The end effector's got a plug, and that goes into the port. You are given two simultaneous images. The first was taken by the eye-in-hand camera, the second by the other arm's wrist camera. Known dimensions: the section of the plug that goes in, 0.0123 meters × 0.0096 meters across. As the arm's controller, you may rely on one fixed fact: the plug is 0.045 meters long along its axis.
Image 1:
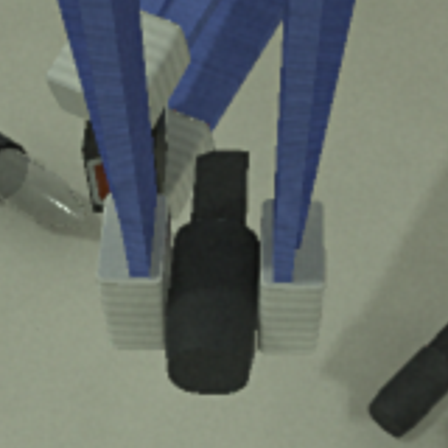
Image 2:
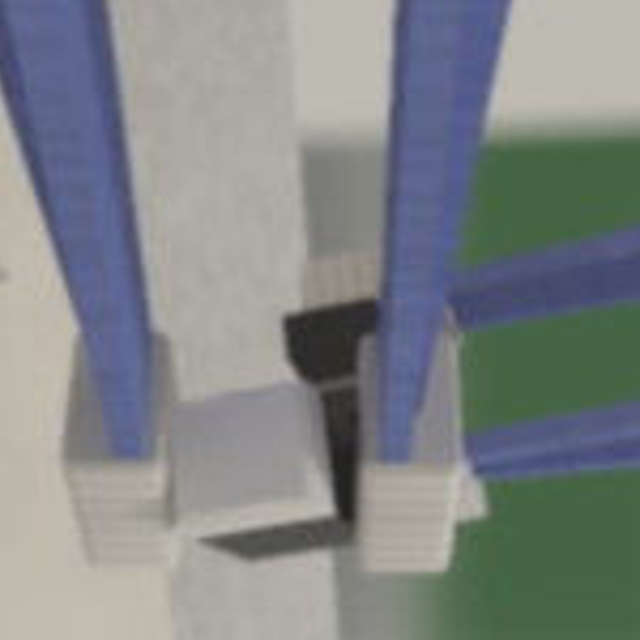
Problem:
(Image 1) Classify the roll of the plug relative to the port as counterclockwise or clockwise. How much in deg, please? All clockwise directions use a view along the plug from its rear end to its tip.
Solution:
0.0°
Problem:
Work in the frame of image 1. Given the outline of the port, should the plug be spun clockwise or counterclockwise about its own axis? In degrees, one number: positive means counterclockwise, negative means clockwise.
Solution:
0.0
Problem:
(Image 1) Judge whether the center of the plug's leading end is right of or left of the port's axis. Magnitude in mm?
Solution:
18.5 mm right
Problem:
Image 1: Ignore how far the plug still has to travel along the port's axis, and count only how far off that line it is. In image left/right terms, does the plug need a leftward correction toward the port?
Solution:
Yes
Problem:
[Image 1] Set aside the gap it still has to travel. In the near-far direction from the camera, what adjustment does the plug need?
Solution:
Move it farther from the camera.
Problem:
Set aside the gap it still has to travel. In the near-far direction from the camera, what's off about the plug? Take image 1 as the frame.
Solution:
It's too near the camera.
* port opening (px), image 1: (123, 183)
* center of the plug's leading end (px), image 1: (222, 173)
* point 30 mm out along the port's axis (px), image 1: (108, 309)
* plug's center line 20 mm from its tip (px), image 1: (216, 256)
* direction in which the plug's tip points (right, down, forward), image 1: [0.02, -0.87, 0.49]
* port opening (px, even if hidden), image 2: (304, 497)
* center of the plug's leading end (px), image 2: (331, 341)
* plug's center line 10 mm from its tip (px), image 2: (351, 364)
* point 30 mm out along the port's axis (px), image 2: (359, 533)
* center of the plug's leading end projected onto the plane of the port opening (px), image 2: (327, 337)
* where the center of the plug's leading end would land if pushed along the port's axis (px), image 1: (223, 166)
